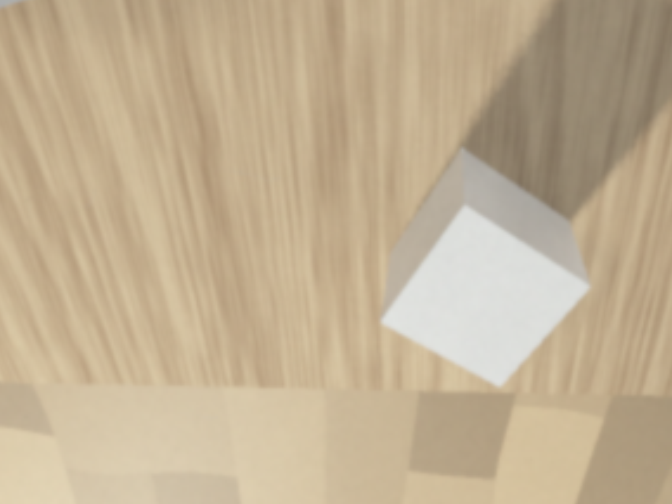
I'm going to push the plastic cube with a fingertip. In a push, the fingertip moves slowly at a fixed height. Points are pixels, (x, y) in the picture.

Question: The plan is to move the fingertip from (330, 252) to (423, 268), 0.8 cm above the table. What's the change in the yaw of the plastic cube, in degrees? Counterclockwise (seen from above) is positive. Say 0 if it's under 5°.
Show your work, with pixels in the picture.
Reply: In the picture, it goes mostly right.
The center of mass is at (480, 268). Projected to the push's height, it's at (479, 248).
The push's line passes below the center of mass.
Pushing right, below the center of mass, turns it counterclockwise.
Answer: 22
